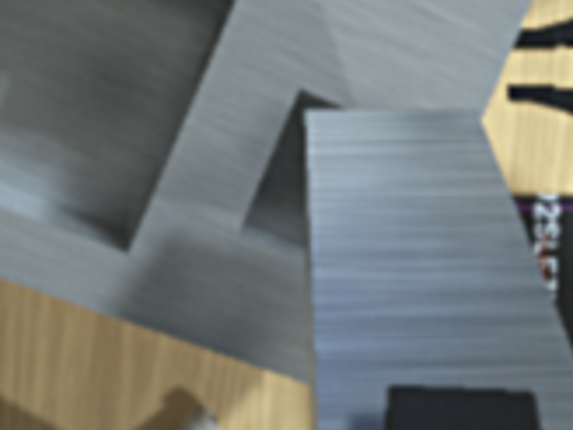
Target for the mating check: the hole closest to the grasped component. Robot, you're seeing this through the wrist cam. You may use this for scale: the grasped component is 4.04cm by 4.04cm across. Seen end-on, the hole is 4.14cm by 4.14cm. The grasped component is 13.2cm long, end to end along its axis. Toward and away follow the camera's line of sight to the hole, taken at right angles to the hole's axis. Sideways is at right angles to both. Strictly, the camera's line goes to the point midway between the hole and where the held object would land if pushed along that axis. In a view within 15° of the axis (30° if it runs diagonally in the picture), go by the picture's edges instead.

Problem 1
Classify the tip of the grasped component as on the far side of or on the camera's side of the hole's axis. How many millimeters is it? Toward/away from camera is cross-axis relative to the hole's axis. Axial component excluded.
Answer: 4.8 mm to the far side
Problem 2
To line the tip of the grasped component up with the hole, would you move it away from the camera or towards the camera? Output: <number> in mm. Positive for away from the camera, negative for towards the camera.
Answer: -4.8
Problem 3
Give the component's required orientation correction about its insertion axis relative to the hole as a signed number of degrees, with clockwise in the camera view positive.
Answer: 26°
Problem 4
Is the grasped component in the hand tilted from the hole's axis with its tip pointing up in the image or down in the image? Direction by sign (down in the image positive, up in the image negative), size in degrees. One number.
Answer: -27
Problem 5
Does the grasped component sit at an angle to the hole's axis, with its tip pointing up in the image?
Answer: yes
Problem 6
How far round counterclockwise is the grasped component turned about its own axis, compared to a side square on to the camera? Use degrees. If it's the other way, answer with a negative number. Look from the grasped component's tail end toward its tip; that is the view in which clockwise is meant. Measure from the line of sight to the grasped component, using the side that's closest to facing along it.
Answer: -11
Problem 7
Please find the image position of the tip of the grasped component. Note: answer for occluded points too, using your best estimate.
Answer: (388, 183)
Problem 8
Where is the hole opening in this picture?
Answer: (339, 190)
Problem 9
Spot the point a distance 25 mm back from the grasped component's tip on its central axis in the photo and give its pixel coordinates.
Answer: (399, 243)
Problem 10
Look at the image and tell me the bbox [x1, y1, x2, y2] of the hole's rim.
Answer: [237, 88, 436, 289]
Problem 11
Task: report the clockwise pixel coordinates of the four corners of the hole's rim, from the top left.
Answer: (299, 88), (436, 149), (377, 289), (237, 234)
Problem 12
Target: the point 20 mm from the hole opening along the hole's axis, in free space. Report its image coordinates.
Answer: (358, 199)
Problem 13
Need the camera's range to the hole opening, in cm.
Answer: 24.7 cm
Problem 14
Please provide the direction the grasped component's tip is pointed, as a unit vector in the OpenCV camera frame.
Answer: [-0.08, -0.50, 0.86]
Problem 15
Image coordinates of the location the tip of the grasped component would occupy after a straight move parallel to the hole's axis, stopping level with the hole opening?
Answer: (364, 175)
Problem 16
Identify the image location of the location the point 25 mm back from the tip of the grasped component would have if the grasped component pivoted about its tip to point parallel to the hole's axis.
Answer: (420, 195)
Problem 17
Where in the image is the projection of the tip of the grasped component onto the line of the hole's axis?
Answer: (361, 200)
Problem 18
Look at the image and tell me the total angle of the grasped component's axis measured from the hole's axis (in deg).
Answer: 27
